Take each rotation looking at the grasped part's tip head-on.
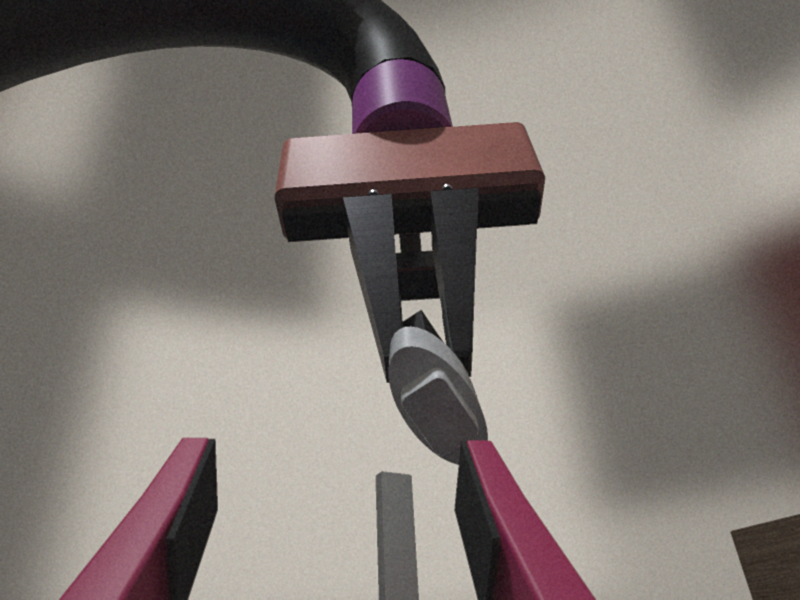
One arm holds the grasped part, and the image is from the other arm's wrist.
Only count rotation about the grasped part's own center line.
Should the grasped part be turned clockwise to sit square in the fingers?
Yes
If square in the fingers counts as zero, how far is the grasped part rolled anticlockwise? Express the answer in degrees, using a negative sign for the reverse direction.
30
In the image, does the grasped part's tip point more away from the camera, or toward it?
Toward
